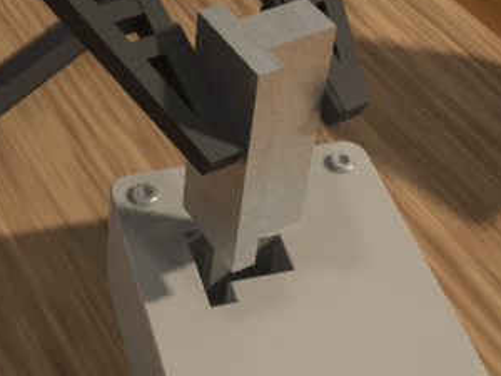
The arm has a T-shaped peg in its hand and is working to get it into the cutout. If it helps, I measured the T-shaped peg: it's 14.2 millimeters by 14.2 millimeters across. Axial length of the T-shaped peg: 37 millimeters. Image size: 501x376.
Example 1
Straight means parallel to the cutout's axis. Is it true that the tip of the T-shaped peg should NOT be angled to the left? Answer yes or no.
no
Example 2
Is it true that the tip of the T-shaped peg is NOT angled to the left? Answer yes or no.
yes
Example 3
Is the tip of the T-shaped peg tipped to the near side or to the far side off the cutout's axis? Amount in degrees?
Near side, 2°
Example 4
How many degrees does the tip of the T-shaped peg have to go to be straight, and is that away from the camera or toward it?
2°, away from the camera
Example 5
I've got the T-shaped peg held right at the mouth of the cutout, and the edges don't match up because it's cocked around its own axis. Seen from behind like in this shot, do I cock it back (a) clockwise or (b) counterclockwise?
a
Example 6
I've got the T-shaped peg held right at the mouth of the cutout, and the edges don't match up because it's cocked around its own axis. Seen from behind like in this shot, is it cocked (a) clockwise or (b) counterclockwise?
b
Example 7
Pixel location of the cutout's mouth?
x=241, y=258
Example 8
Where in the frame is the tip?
x=247, y=221
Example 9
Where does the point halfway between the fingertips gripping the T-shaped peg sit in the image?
x=288, y=138
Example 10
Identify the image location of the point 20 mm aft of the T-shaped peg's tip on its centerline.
x=261, y=123
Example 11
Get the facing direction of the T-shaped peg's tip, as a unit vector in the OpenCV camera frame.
[-0.03, 0.77, 0.64]
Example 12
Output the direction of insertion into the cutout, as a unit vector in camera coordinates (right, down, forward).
[-0.05, 0.74, 0.67]
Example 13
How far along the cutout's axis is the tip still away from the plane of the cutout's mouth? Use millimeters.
10.2 mm
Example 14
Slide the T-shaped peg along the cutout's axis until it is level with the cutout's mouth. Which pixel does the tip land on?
x=240, y=263
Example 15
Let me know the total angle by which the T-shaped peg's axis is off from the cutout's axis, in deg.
3°
